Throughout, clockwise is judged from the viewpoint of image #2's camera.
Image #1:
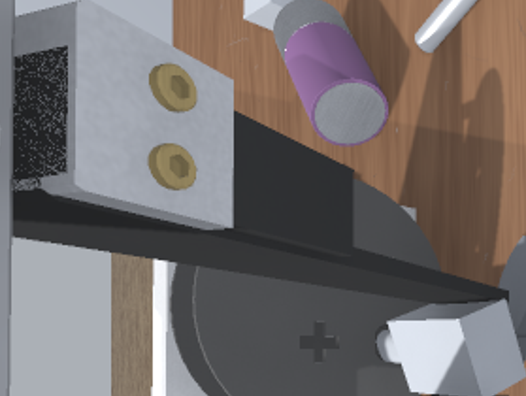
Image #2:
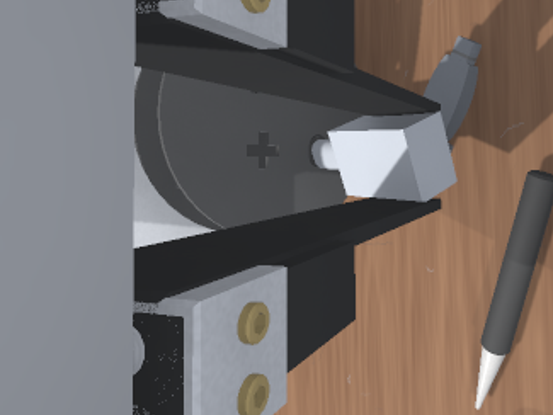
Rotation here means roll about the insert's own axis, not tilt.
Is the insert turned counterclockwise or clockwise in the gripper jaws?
counterclockwise
